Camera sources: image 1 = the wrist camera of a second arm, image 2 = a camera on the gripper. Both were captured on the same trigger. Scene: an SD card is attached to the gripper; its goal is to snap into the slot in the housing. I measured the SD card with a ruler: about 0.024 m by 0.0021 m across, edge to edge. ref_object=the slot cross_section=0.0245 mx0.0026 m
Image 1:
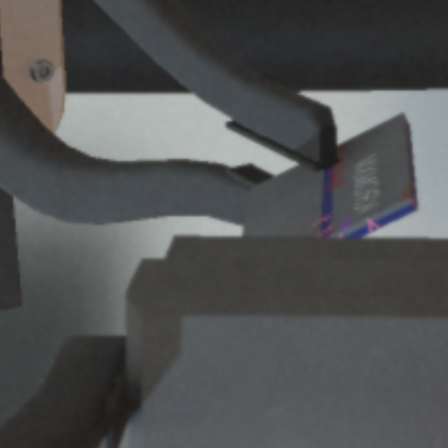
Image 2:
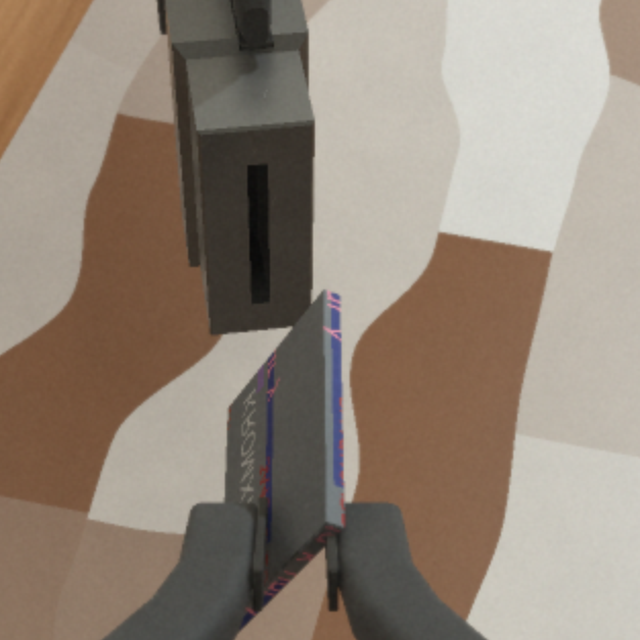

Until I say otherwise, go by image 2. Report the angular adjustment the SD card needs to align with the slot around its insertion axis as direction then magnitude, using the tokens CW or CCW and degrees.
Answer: CCW 28.4
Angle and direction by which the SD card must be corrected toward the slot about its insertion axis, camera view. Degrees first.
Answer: 28.4° counterclockwise
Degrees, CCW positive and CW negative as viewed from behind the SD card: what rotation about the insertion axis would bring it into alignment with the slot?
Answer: 28.4°
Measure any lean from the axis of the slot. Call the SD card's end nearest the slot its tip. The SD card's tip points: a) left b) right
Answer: b
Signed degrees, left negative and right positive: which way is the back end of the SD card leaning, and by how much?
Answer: -8.3°
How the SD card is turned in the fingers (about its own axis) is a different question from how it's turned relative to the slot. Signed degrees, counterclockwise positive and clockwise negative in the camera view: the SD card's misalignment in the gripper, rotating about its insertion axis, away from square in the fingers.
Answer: -28.4°
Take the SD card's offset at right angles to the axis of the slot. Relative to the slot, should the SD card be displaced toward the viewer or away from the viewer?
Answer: Away from the viewer
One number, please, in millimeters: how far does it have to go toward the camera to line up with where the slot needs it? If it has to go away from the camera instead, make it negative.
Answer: -2.3 mm
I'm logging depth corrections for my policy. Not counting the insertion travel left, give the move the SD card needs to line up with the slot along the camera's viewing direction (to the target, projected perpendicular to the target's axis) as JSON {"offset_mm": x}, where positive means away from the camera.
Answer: {"offset_mm": 2.3}
